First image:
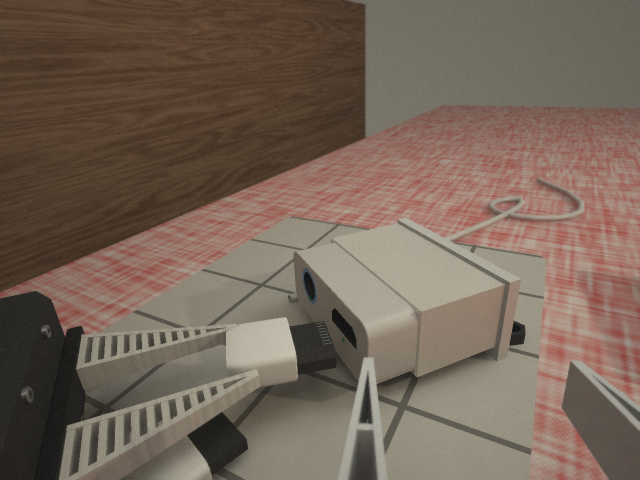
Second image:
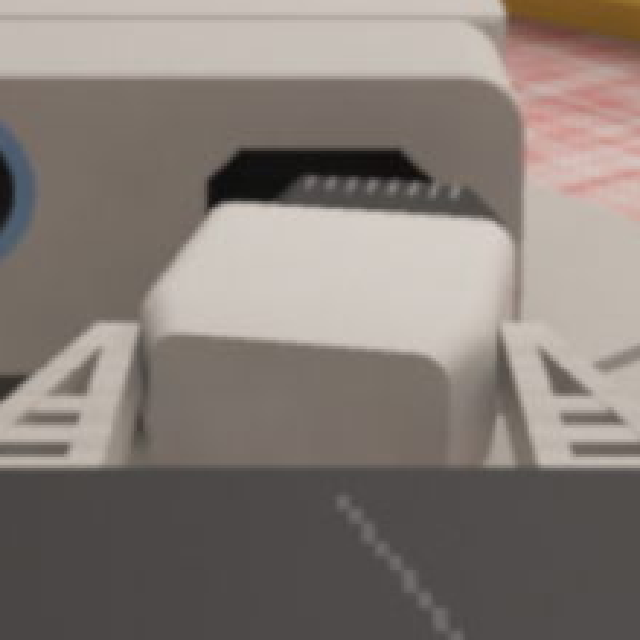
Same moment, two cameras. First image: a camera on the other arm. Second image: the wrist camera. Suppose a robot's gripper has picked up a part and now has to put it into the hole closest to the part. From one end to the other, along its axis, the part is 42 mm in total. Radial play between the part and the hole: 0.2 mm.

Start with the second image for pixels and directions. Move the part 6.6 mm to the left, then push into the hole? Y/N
No. Swing the part's tail end 11° to the right, pivoting on its tip. Then make that move, and slide it straight in.
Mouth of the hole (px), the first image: (343, 326)
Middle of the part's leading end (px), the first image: (329, 340)
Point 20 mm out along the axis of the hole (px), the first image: (302, 339)
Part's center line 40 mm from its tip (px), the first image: (233, 356)
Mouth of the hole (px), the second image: (319, 189)
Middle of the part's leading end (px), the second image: (385, 222)
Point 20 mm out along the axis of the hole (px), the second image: (319, 262)
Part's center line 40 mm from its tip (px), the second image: (303, 399)
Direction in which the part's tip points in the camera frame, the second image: [0.20, -0.17, 0.96]
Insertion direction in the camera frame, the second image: [0.00, -0.19, 0.98]
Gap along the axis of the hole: 10.2 mm
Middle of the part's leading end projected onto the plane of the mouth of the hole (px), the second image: (381, 188)
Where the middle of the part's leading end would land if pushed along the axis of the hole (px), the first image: (350, 333)
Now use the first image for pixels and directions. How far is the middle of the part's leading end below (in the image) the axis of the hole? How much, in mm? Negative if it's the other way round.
4.1
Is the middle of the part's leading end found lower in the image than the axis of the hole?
Yes
